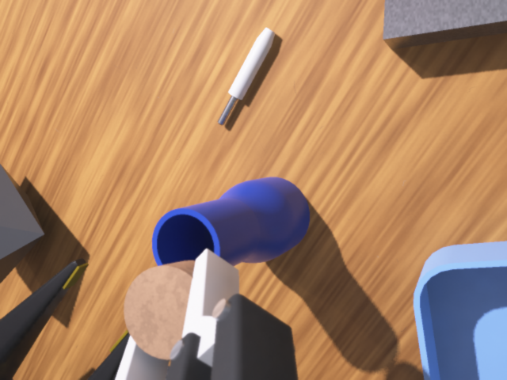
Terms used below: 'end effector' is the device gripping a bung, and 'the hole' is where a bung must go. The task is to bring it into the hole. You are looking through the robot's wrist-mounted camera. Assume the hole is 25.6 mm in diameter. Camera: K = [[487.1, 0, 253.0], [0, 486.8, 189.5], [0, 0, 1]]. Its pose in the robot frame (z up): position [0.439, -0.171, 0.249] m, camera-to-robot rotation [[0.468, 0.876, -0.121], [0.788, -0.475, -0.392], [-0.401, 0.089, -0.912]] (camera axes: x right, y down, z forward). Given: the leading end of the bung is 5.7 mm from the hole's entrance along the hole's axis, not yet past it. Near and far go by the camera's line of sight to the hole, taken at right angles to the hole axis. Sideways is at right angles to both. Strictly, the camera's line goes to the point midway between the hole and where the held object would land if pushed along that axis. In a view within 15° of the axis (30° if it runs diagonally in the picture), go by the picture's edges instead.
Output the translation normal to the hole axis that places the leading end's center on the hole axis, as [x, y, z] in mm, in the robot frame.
[-18.6, -6.0, 0.0]
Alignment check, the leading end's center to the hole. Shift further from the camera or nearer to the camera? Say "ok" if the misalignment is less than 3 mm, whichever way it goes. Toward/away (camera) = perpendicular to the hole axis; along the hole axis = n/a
Further
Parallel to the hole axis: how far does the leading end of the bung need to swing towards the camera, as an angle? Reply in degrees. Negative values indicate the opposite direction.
9
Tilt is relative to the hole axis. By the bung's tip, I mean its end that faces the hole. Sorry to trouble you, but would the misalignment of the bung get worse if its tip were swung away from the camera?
Yes
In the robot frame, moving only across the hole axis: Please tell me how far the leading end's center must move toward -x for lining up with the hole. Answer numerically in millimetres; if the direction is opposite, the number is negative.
19
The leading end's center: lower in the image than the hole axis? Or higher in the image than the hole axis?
Lower
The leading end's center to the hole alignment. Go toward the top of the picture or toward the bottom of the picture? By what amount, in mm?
18 mm up
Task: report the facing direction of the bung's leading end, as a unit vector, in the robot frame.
[0.03, -0.16, -0.99]
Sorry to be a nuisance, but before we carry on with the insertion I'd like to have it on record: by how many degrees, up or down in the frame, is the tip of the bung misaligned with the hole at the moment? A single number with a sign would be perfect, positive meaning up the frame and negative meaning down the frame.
-2°
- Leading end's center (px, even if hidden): [212, 289]
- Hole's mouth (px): [184, 247]
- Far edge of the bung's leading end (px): [188, 299]
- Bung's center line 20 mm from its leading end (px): [189, 300]
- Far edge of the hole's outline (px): [159, 259]
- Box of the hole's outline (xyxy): [156, 214, 214, 280]
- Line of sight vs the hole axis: 34°
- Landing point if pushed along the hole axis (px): [219, 285]
